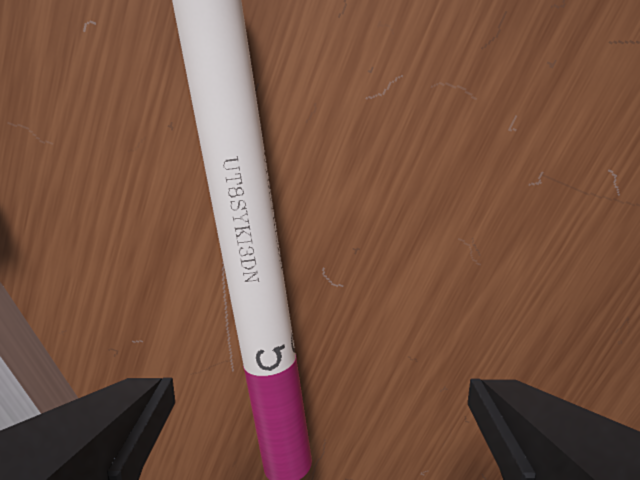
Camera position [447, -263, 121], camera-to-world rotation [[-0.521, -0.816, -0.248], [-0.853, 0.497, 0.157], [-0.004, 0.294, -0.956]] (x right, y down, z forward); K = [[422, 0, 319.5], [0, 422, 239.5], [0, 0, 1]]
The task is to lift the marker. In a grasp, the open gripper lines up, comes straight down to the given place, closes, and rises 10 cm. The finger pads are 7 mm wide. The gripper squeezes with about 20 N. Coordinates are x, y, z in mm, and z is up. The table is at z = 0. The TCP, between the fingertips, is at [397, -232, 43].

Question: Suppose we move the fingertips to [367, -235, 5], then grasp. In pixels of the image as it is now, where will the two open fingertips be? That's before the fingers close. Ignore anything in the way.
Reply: [276, 381] and [476, 382]

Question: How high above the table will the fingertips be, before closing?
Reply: 5 mm

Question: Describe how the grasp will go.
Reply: A finger hits the marker on the way in.
